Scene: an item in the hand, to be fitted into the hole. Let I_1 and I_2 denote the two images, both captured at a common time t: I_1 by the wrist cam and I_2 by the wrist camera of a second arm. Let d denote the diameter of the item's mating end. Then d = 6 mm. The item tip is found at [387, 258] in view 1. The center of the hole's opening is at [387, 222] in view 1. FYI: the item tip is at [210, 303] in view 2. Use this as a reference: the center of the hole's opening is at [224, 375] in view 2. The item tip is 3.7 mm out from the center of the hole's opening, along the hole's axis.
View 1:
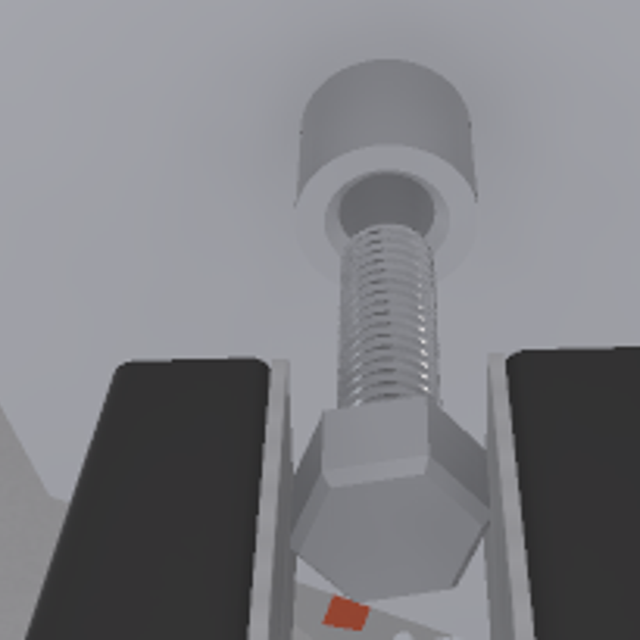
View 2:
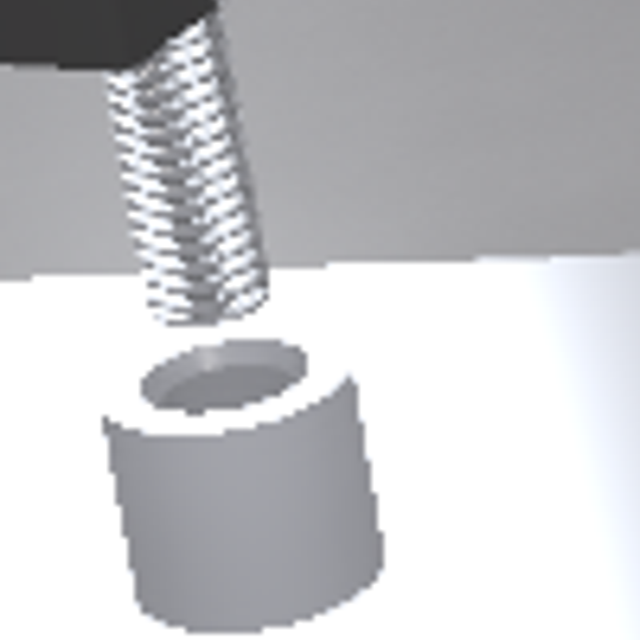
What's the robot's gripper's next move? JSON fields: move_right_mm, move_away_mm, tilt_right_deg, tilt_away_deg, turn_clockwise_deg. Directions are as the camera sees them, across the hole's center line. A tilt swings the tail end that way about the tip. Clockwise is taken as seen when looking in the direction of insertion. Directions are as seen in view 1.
{"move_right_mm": 0.0, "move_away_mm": -0.1, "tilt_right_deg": 0, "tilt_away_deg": 0, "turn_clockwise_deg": 0}
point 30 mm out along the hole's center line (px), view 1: [391, 603]
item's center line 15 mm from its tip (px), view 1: [389, 432]
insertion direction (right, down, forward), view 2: [0.14, 0.89, 0.43]
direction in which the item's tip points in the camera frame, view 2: [0.14, 0.89, 0.43]
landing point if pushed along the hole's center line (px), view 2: [223, 375]
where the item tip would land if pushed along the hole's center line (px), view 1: [387, 222]
